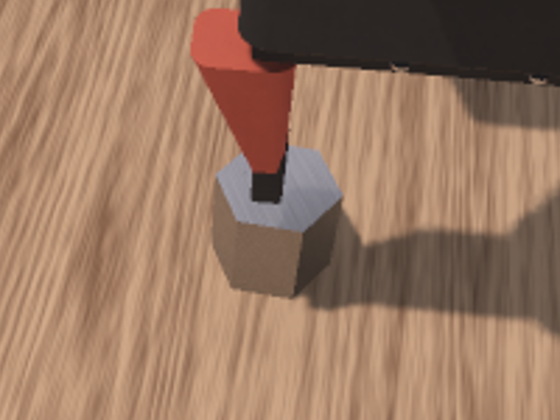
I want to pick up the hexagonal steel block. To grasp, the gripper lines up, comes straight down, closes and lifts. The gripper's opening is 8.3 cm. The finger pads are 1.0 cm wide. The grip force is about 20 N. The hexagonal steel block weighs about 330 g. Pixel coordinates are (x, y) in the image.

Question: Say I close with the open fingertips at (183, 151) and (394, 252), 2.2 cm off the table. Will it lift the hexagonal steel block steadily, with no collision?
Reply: Yes.
